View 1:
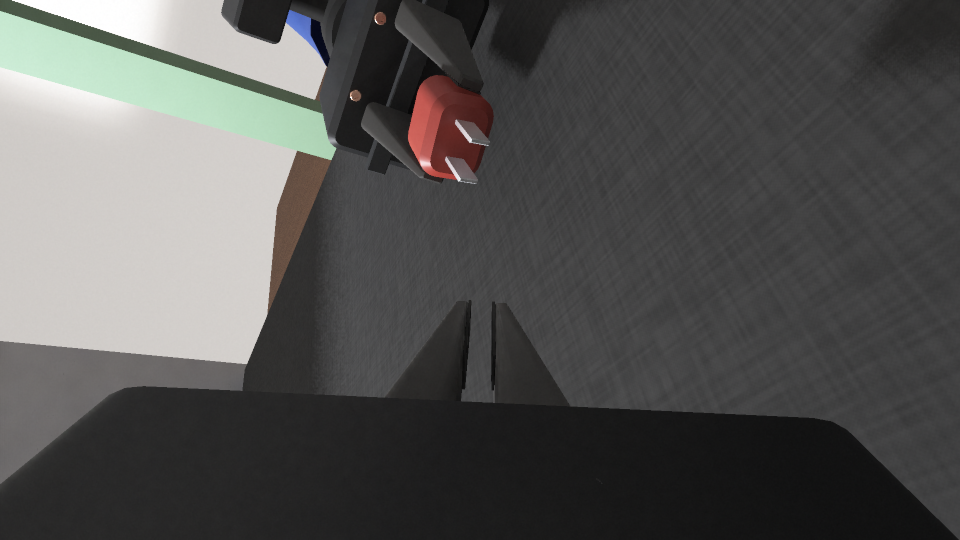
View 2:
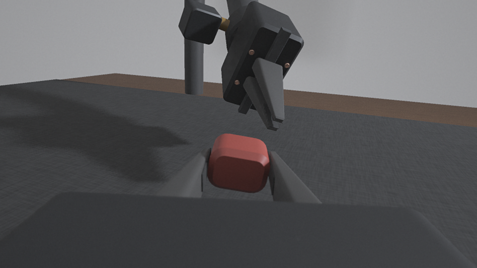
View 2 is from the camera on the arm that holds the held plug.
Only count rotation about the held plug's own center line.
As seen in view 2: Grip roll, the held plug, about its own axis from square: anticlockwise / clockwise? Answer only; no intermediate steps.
clockwise

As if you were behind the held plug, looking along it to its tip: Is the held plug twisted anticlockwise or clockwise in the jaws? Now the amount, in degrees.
7.8 deg clockwise
